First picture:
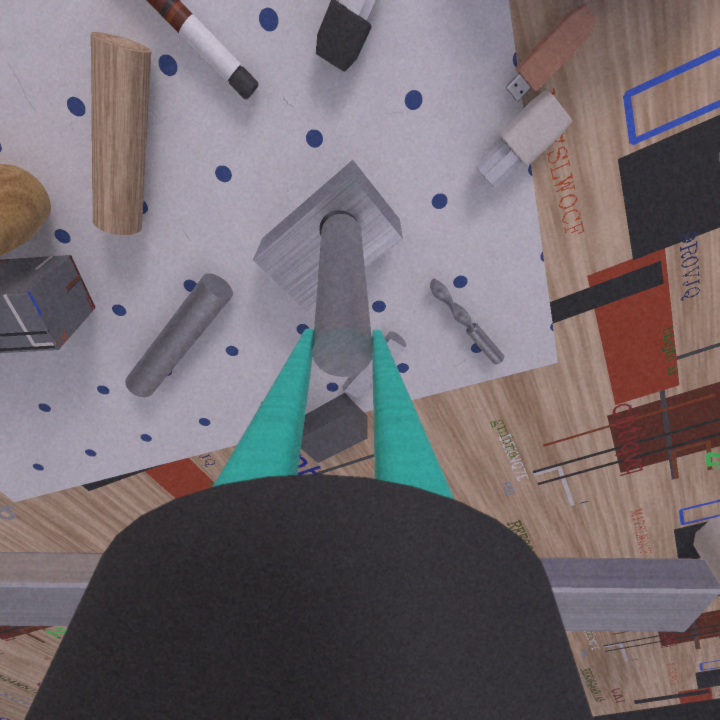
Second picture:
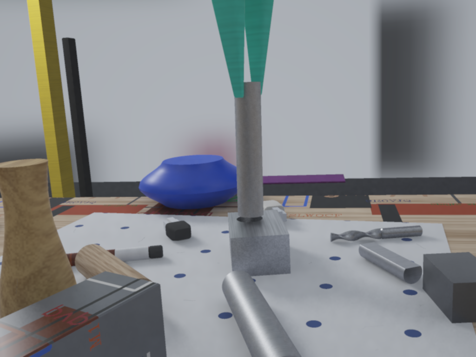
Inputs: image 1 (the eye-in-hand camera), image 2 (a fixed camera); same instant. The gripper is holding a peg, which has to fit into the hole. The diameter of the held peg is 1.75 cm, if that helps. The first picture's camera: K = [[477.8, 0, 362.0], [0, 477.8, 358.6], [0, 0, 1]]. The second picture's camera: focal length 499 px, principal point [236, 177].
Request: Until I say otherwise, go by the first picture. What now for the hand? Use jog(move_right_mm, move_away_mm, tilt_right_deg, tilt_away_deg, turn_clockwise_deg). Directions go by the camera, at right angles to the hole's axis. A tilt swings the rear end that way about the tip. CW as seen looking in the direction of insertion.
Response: jog(-1.0, -0.3, -2, 0, 0)
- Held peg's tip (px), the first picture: [341, 233]
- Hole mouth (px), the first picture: [339, 230]
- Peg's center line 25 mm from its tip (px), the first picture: [341, 258]
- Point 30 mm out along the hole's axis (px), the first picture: [336, 259]
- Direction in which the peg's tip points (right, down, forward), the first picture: [-0.04, -0.60, 0.80]
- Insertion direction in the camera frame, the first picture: [0.00, -0.60, 0.80]
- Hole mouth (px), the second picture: [249, 218]
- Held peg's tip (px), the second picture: [250, 214]
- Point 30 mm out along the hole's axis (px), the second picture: [247, 175]
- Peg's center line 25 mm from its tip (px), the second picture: [249, 178]
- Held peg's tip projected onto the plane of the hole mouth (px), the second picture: [250, 218]
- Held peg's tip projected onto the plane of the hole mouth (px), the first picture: [341, 231]
